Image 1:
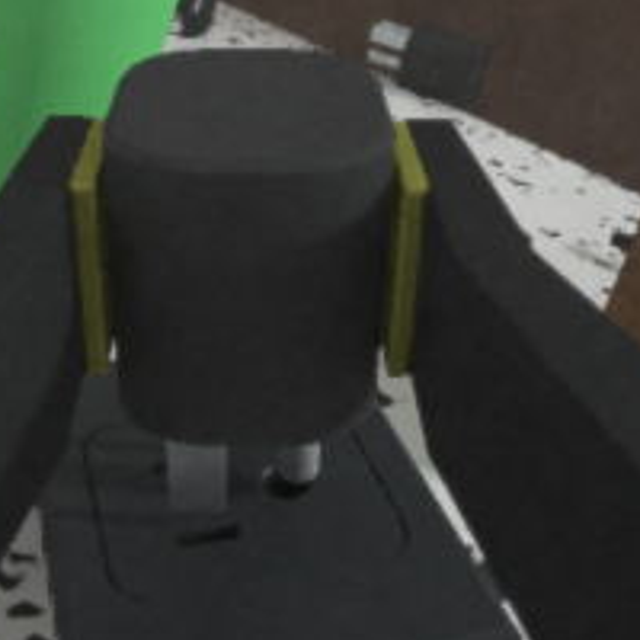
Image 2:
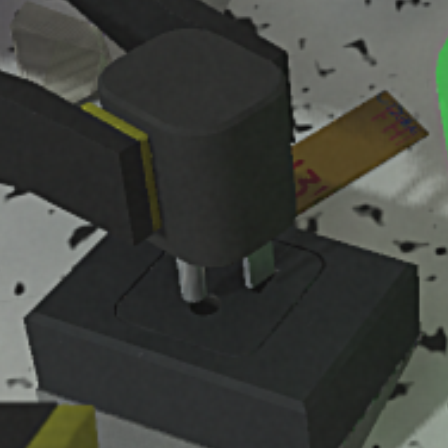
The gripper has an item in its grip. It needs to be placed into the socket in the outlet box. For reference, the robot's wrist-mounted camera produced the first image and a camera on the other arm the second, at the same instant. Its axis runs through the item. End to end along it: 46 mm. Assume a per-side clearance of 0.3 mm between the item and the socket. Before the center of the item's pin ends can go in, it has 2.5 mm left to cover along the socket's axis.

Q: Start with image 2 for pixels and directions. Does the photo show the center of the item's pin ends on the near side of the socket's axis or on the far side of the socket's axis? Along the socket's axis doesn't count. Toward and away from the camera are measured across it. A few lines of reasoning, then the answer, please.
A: Image 2: leading end at [217, 279], socket at [221, 286]
Image 1: leading end at [246, 471], socket at [237, 489]
Let g be the gap along the axis, d the offset away from image 2's camera, and s the offset to the right in image 2
s ≈ -0.5 mm
In image 2 it looks 1.3 mm out along the axis: 0.76 g + 0.65 d = 1.3
In image 1 it looks 2.1 mm out along the axis: 0.73 g - 0.53 d + 0.44 s = 2.1
Solving: g = 2.5 mm, d = -0.9 mm
Answer: near side

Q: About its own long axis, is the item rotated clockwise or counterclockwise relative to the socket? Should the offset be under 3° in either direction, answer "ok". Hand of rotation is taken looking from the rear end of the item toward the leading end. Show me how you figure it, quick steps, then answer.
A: Across its leading end, its midline runs from [185, 301] to [248, 258]
Matched to the socket, that would run from [195, 305] to [239, 254]
So it's rolled about 15° clockwise
Answer: clockwise

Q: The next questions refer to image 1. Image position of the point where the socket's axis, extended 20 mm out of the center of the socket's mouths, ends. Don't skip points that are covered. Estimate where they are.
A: [237, 352]

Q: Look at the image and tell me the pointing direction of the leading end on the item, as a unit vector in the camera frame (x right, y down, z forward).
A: [0.00, 0.94, 0.34]

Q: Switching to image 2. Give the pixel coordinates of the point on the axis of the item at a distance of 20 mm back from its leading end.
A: [207, 197]

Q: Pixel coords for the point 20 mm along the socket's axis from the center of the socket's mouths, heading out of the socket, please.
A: [210, 204]

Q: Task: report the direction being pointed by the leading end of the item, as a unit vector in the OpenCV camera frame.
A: [-0.02, 0.74, 0.68]

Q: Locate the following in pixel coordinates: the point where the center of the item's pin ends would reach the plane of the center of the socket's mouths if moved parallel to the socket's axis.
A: [219, 289]

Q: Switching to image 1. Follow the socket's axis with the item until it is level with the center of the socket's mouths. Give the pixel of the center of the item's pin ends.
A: [246, 487]
